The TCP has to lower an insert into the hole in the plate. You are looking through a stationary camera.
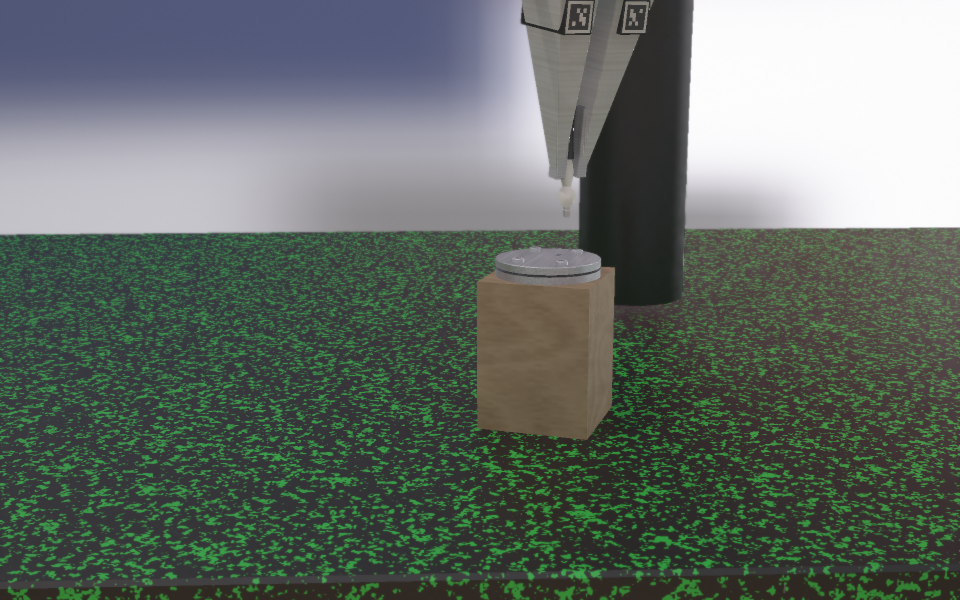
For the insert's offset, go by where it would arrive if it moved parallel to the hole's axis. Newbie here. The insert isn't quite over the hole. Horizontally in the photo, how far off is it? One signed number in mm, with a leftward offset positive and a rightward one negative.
-4 mm
